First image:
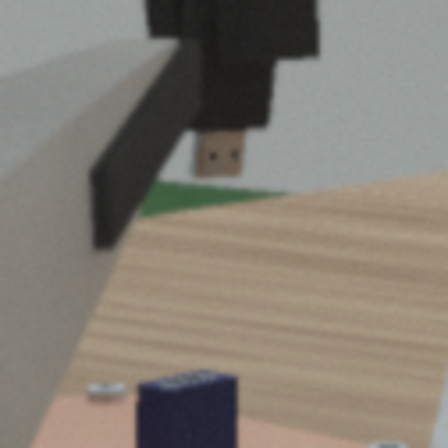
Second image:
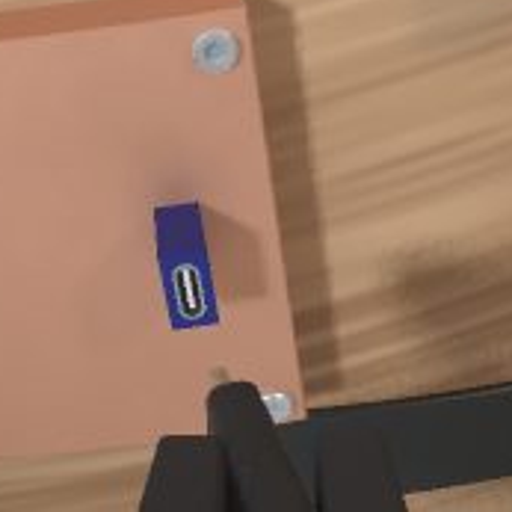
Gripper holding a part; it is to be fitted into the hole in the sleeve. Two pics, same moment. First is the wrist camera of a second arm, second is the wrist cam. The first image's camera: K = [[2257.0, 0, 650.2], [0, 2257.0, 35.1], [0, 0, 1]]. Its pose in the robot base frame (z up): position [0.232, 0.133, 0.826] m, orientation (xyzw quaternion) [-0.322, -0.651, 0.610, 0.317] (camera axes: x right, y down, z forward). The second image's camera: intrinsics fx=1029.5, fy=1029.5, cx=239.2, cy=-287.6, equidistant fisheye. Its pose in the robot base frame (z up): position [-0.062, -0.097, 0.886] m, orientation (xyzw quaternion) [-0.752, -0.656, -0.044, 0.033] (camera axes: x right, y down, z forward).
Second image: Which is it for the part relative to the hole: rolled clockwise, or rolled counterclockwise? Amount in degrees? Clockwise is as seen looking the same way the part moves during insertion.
clockwise, 6 degrees
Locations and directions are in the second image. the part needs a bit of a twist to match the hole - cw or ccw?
ccw
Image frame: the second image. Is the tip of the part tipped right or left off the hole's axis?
left
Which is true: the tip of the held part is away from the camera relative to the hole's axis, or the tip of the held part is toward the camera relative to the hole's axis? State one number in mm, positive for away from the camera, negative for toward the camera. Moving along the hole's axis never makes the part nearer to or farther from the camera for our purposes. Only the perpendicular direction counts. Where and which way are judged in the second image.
-3
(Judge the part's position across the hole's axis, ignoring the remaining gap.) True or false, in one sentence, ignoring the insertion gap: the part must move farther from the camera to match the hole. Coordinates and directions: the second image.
True, it must move farther from the camera.
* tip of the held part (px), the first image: (216, 176)
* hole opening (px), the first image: (187, 379)
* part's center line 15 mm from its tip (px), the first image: (227, 70)
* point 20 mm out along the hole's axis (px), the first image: (189, 236)
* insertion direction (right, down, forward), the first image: [-0.02, 1.00, 0.05]
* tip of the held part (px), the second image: (218, 393)
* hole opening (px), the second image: (189, 292)
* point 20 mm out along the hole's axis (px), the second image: (200, 375)
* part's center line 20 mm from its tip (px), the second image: (265, 503)
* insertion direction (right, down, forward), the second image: [-0.11, -0.01, 0.99]
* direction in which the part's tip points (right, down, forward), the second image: [-0.24, 0.01, 0.97]
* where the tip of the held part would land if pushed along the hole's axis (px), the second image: (199, 272)
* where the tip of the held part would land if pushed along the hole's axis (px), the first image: (213, 378)
